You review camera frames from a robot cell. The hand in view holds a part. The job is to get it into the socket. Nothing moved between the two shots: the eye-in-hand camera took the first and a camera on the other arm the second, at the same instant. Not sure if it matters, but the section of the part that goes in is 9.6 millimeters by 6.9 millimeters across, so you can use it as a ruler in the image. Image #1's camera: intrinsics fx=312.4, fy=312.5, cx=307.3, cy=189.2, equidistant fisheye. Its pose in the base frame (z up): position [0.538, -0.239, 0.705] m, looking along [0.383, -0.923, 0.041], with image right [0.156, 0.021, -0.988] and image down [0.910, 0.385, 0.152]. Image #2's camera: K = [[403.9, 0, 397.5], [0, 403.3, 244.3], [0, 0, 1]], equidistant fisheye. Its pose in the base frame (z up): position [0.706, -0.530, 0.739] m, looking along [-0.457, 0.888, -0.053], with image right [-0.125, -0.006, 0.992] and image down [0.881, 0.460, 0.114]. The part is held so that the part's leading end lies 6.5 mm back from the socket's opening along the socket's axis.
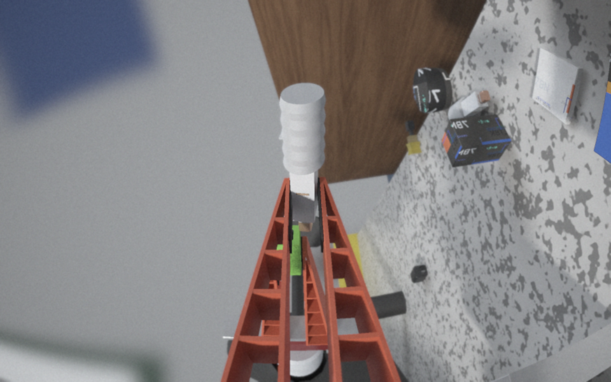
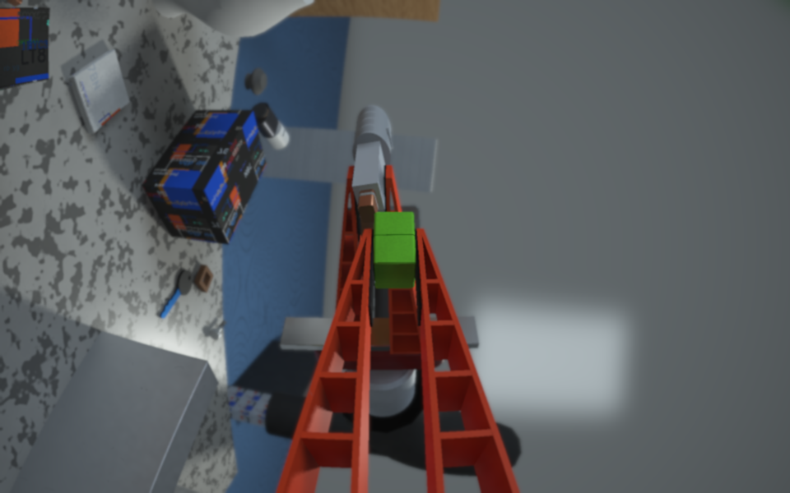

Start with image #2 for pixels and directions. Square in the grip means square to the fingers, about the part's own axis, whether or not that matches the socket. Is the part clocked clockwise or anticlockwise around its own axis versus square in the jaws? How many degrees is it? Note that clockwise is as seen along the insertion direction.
clockwise, 9°
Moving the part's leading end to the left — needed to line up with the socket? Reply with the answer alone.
no
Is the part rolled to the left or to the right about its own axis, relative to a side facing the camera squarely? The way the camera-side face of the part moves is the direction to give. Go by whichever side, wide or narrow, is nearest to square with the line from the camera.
left
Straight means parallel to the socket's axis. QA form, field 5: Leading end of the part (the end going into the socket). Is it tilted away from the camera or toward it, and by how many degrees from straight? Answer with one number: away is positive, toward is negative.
-7°
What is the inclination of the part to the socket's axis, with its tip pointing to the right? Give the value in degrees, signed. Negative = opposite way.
-1
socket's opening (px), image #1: (286, 234)
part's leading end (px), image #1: (306, 225)
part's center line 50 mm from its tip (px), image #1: (303, 146)
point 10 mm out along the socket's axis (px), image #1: (285, 220)
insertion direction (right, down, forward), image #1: [0.01, 0.85, 0.52]
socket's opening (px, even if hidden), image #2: (394, 225)
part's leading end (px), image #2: (367, 214)
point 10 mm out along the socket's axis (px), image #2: (394, 207)
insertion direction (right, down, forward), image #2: [0.01, 0.81, -0.59]
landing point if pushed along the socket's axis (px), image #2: (367, 226)
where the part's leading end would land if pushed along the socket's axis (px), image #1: (306, 234)
